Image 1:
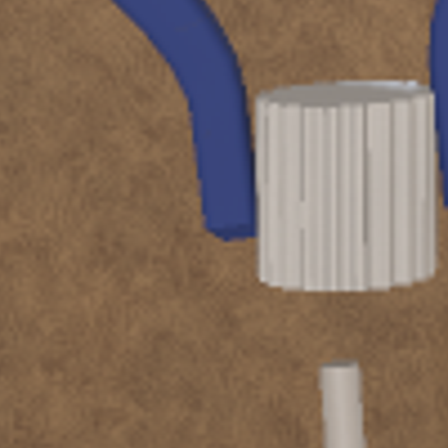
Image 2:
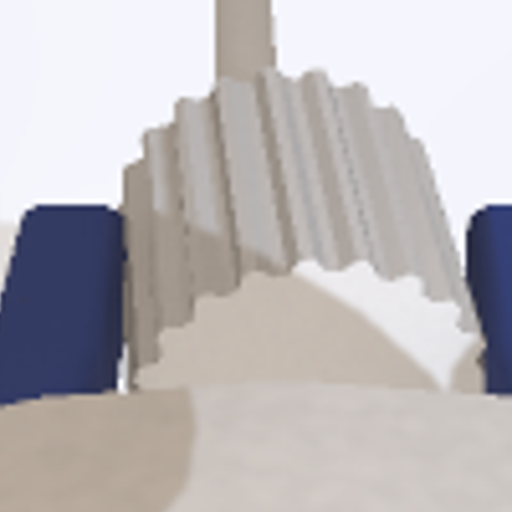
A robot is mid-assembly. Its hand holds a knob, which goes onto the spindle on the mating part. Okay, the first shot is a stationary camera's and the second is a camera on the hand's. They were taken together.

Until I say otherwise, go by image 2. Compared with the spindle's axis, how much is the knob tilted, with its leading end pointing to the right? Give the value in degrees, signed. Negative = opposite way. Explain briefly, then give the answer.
Leading end at (276, 204)
10 mm back along its center line: (291, 287)
If it were straight, that would be at (282, 282)
The difference has a component of 9.1 px to the right
At about 14.92 px/mm, that's 9.1 / 14.92 = 0.6 mm
Its tail end leans asin(0.6 / 10) = 3° that way, so its leading end points to the left
=> -3
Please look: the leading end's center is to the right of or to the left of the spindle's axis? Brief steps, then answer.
Leading end at (276, 204), spindle at (249, 133)
Gap along the axis ≈ 11.6 mm
Pushed straight on, it lands at (271, 126)
Its miss has a component of 22.2 px to the right
Scale that way ≈ 12.98 px/mm
Offset = 22.2 / 12.98 = 1.7 mm
=> Right
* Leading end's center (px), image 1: (346, 273)
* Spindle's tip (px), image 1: (339, 364)
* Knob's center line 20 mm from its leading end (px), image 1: (345, 115)
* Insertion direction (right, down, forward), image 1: [0.12, 0.94, 0.30]
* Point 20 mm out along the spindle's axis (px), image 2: (256, 276)
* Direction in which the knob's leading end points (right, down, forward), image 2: [-0.11, -0.55, 0.83]
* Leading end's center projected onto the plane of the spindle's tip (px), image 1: (352, 362)
